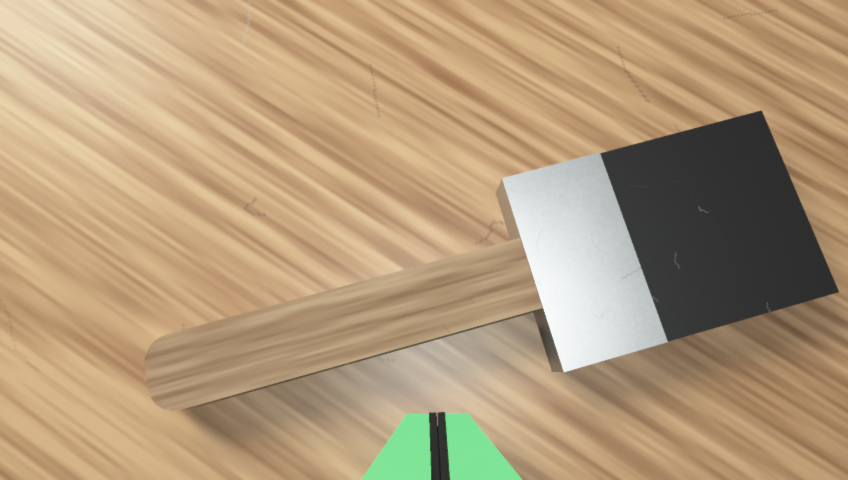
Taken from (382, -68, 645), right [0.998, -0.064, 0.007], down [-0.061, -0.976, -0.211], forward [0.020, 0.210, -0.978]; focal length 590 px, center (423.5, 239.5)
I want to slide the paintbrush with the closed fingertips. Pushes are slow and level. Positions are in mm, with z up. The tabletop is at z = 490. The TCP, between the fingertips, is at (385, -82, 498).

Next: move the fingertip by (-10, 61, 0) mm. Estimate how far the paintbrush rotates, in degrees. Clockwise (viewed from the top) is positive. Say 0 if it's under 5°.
31

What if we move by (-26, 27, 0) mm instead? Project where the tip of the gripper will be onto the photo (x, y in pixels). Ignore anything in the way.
(324, 320)

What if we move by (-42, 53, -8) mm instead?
(266, 228)

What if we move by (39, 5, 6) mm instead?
(606, 394)

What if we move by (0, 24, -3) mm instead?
(430, 327)

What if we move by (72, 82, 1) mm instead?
(686, 87)

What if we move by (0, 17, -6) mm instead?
(431, 356)
